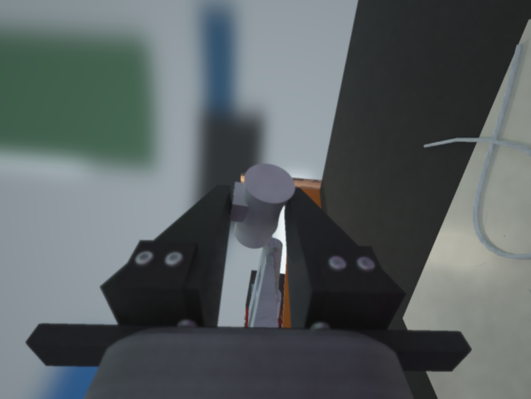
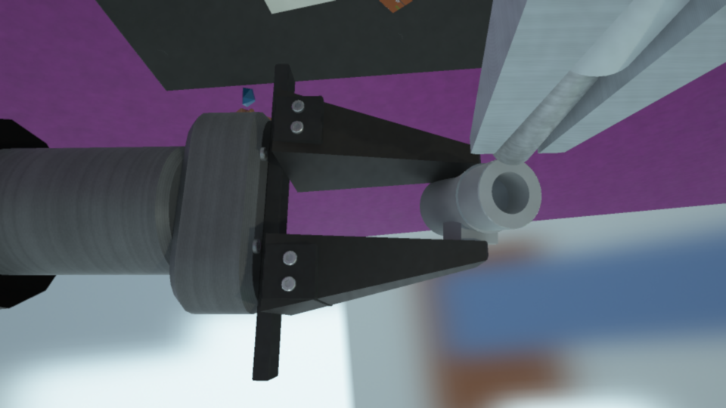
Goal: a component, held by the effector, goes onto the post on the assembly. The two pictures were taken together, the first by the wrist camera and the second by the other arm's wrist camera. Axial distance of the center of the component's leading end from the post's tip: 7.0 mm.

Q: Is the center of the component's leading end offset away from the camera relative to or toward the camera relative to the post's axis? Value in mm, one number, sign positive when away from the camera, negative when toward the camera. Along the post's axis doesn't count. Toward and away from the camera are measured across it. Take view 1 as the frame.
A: +1
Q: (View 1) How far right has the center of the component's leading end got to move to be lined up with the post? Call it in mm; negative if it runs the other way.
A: +12
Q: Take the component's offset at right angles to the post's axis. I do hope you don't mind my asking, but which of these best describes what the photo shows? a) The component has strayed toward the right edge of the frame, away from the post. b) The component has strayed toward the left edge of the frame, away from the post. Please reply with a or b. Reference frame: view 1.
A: b
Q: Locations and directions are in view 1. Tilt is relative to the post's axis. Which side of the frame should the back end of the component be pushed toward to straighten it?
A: Left
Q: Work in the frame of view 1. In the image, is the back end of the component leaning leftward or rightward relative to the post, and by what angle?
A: Rightward, 10.3°
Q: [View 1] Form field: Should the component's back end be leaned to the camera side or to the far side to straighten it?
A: The back end should be leaned 17.0° to the far side.
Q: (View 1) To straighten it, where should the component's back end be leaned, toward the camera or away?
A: It should be leaned away from the camera.
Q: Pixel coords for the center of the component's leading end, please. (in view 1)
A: (253, 231)
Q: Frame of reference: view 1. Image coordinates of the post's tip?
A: (272, 242)
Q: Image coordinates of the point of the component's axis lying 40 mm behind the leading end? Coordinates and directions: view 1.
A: (267, 189)
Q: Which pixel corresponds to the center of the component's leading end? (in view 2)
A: (510, 192)
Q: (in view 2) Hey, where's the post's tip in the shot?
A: (509, 148)
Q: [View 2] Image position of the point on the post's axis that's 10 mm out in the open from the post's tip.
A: (500, 160)
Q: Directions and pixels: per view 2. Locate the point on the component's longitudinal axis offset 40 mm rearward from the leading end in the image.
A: (452, 205)
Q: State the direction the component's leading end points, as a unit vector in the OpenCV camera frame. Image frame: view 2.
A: [0.25, -0.11, -0.96]
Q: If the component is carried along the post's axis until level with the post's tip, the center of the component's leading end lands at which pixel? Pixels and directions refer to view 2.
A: (517, 185)
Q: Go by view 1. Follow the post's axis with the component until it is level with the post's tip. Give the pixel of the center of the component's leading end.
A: (253, 240)
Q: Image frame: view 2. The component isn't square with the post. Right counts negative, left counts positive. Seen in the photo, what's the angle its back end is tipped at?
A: 16.9°
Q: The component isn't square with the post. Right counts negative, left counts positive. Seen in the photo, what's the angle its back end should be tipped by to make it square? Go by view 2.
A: -16.9°
